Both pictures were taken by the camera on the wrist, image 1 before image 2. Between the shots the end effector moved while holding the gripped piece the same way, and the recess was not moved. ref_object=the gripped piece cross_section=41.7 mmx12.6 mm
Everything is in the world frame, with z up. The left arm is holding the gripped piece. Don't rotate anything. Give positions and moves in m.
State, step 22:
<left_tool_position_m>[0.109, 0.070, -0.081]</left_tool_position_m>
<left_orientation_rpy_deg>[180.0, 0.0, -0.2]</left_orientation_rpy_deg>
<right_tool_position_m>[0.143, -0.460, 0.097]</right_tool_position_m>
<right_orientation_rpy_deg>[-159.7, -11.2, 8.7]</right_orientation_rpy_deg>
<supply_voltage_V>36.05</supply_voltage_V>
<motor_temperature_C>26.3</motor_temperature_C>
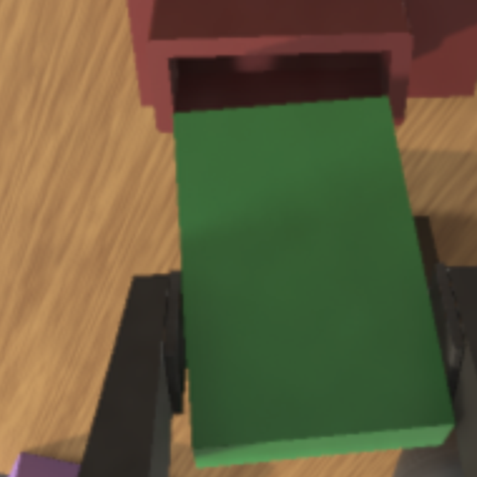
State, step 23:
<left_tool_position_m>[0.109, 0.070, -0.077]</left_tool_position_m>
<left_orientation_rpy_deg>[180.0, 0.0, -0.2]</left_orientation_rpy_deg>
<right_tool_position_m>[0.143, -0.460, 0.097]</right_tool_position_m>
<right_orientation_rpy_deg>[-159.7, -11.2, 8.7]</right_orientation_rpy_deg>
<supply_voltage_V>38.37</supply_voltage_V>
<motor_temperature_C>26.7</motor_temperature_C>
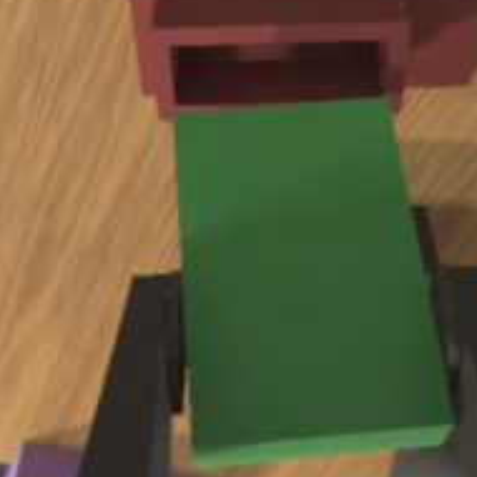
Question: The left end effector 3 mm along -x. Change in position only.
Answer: [-0.003, 0.000, 0.000]
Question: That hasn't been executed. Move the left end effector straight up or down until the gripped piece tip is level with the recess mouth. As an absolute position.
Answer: [0.109, 0.070, -0.087]
